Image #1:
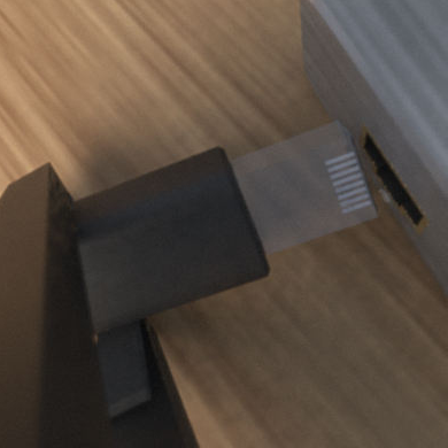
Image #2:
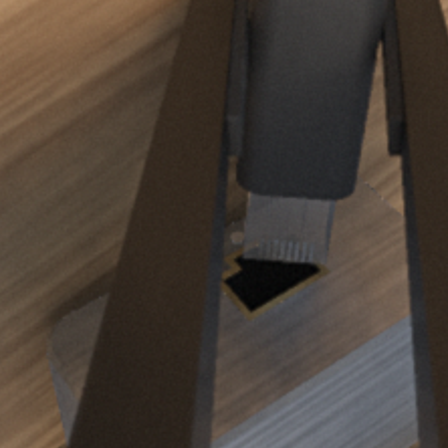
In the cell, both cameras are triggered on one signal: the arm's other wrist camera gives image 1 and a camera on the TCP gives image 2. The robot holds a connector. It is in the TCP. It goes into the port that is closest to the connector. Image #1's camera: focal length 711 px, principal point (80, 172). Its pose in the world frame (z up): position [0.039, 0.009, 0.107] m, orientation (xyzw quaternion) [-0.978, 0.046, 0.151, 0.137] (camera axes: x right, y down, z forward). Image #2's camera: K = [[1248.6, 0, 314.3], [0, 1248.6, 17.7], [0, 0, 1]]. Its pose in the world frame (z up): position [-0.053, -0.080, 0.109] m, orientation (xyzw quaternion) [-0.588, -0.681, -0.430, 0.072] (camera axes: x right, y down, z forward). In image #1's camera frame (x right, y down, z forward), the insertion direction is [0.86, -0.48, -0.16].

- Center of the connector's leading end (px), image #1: (358, 167)
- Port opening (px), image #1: (392, 179)
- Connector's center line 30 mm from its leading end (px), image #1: (141, 245)
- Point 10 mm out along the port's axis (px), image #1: (317, 217)
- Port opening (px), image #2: (271, 275)
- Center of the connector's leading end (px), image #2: (285, 245)
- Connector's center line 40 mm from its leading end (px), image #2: (316, 10)
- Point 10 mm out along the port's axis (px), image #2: (270, 228)
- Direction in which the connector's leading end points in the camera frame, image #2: [-0.11, 0.83, 0.55]
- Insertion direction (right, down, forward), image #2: [0.00, 0.78, 0.63]
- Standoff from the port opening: 2.2 mm
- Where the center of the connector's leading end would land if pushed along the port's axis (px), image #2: (285, 255)
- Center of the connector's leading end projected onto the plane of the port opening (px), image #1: (374, 159)
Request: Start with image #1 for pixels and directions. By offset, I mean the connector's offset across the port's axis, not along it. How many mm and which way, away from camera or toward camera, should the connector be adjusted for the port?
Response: 2.5 mm toward the camera.
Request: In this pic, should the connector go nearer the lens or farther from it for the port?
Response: Nearer
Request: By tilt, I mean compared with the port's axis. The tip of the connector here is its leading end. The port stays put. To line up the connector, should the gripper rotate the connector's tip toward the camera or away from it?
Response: Rotate the tip 2° away from the camera.
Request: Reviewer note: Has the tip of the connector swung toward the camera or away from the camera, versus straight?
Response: The tip has swung 2° toward the camera.
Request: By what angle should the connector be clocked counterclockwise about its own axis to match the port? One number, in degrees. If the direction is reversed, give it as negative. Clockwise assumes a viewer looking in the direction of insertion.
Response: 37
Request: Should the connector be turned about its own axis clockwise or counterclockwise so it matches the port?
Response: Counterclockwise
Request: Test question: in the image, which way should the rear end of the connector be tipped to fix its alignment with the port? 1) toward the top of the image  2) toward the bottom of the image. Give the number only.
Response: 2
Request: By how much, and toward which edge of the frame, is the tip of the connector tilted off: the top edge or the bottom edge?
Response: 8° toward the bottom edge
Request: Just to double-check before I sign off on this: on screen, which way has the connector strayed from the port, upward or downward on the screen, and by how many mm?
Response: Upward, 3.2 mm
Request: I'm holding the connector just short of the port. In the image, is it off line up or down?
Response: up
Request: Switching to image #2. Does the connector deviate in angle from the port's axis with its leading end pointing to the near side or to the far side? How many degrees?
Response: Near side, 5°
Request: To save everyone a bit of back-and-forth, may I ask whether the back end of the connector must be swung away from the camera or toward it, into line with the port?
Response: Toward
